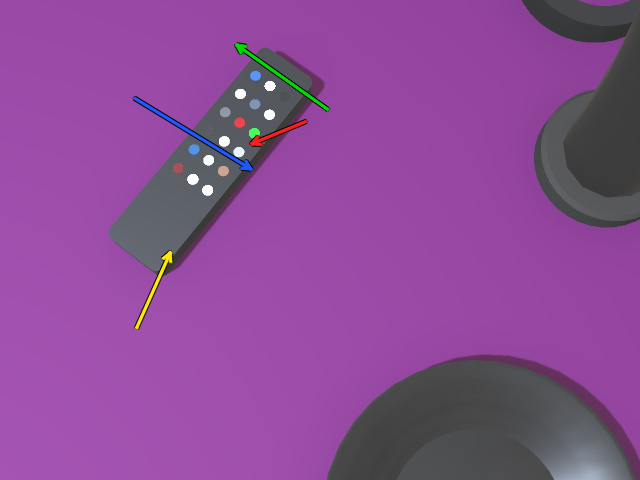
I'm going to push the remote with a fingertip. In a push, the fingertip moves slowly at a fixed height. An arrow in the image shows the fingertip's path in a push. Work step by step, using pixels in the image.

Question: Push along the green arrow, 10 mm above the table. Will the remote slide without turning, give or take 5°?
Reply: Center of mass: [214, 159]
Path: [327, 109] to [236, 45]
Looking along the push, its line passes 72 mm right of the center of mass.
Pushing on the right turns it counterclockwise.
Answer: No
